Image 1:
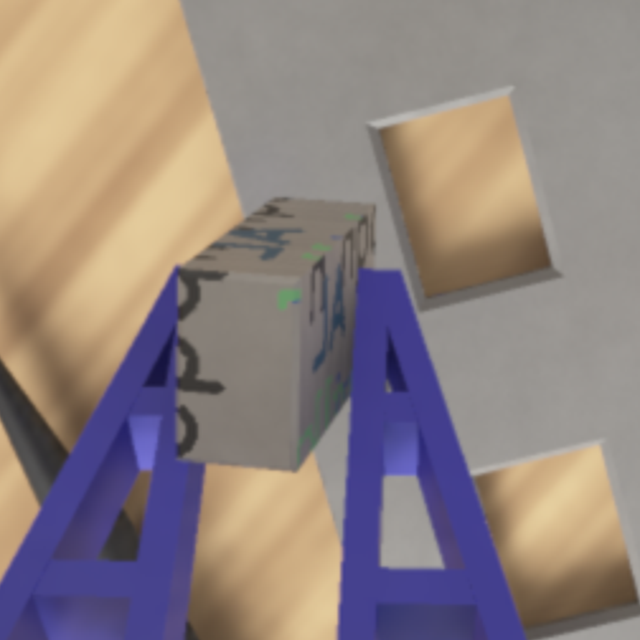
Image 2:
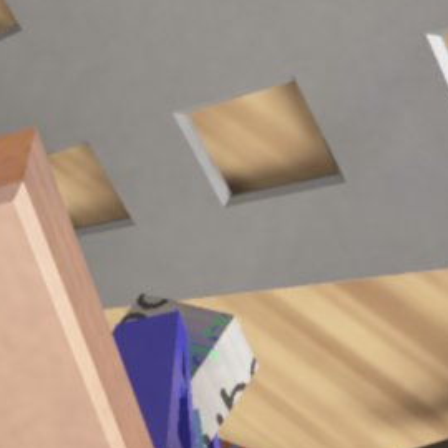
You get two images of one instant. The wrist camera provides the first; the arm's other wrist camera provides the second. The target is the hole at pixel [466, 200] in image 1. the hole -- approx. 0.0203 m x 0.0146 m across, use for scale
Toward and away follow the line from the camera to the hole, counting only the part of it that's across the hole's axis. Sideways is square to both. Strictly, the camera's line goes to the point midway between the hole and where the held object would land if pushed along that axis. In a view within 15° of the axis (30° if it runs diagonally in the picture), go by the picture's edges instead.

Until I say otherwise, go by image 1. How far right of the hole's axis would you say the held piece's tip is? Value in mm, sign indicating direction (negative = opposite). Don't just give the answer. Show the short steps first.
Tip at [324, 279], hole at [466, 200]
Gap along the axis ≈ 23.7 mm
Pushed straight in, it lands at [339, 207]
Its miss has a component of 126.2 px left
Scale that way ≈ 9.13 px/mm
Offset = 126.2 / 9.13 = 13.8 mm
=> -13.8
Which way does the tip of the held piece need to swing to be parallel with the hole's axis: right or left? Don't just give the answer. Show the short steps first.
Tip at [324, 279]
20 mm back along its center line: [263, 343]
If it were straight, that would be at [307, 361]
The difference has a component of 45.1 px left
At about 12.3 px/mm, that's 45.1 / 12.3 = 3.7 mm
Its rear end leans asin(3.7 / 20) = 11° that way, so its tip points right
=> left
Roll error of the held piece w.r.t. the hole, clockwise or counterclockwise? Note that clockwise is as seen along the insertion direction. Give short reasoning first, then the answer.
Across its tip, its midline runs from [279, 275] to [370, 283]
Matched to the hole, that would run from [281, 288] to [368, 270]
So it's rolled about 16° clockwise
=> clockwise
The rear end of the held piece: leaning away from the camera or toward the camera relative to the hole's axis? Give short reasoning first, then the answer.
Tip at [324, 279]
20 mm back along its center line: [263, 343]
If it were straight, that would be at [307, 361]
The difference has a component of 13.3 px toward the camera
At about 11.59 px/mm, that's 13.3 / 11.59 = 1.1 mm
Its rear end leans asin(1.1 / 20) = 3° that way, so its tip points away from the camera
=> toward
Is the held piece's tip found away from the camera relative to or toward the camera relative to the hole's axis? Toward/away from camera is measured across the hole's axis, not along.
away
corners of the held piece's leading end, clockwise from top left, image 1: [280, 201], [372, 207], [368, 357], [278, 349]
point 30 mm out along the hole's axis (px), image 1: [474, 294]
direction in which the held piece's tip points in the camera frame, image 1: [0.18, -0.11, 0.98]
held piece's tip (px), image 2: [200, 326]
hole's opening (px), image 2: [256, 146]
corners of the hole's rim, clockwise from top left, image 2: [180, 117], [290, 84], [336, 177], [226, 200]
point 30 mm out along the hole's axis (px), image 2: [138, 268]
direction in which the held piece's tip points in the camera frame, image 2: [0.53, -0.68, 0.51]
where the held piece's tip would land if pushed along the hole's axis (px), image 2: [283, 228]
